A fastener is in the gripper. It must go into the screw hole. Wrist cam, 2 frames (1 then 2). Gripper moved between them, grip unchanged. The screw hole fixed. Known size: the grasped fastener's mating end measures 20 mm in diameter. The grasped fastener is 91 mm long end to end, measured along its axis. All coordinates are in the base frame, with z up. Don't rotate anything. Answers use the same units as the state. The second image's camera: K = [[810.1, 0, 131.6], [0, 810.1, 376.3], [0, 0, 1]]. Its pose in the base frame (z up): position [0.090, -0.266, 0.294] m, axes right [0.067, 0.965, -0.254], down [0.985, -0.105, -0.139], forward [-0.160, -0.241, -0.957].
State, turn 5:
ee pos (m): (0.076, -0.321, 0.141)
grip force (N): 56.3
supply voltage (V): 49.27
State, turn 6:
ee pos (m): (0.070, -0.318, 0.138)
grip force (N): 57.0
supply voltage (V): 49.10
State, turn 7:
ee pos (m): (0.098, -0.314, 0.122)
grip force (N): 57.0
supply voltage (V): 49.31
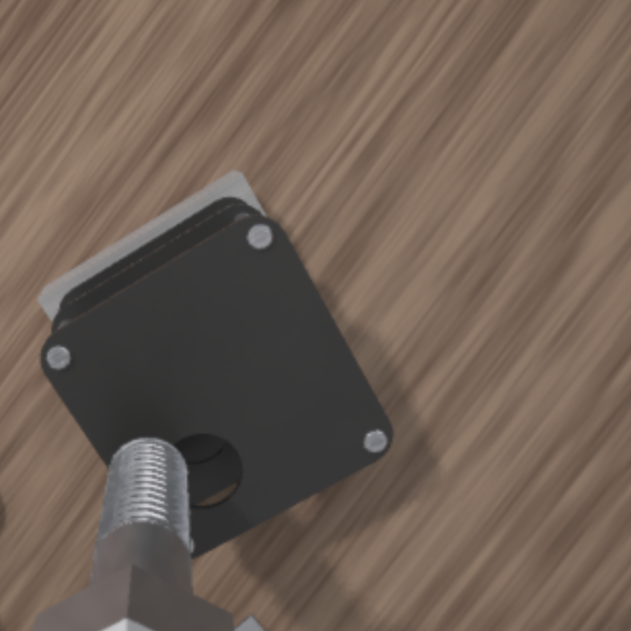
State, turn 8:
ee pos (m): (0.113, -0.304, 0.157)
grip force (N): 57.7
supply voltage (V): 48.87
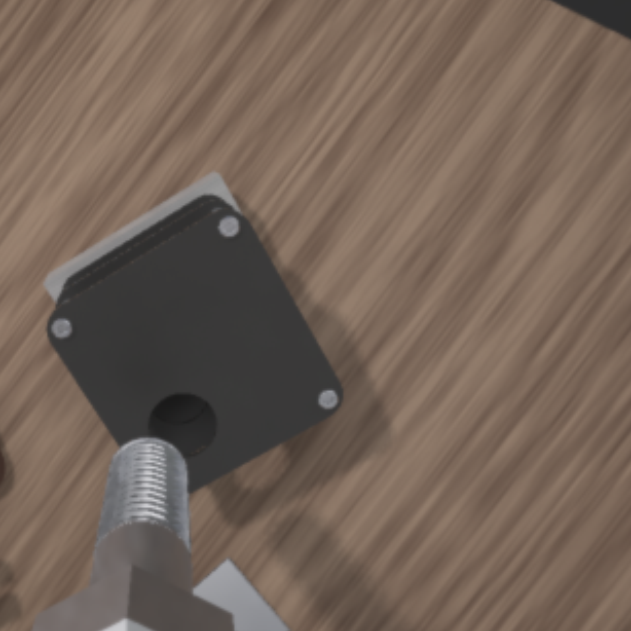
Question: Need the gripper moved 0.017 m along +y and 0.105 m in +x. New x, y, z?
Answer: (0.218, -0.287, 0.157)
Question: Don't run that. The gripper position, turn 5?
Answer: (0.076, -0.321, 0.141)
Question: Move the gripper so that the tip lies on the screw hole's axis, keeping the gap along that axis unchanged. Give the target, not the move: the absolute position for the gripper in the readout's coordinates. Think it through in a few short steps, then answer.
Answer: Now at (0.113, -0.304, 0.157)
Move by (0.003, 0.010, -0.004)
x: 0.113 + 0.003 = 0.116
y: -0.304 + 0.010 = -0.294
z: 0.157 - 0.004 = 0.153
Answer: (0.116, -0.294, 0.153)
